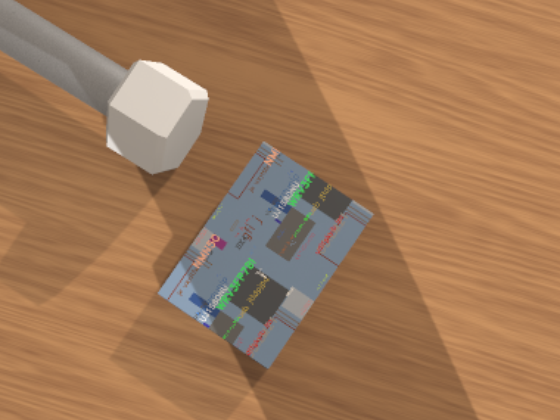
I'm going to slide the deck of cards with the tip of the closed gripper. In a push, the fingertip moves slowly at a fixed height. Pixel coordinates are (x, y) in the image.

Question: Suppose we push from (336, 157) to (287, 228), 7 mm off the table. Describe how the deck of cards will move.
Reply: It slides along with almost no turn.
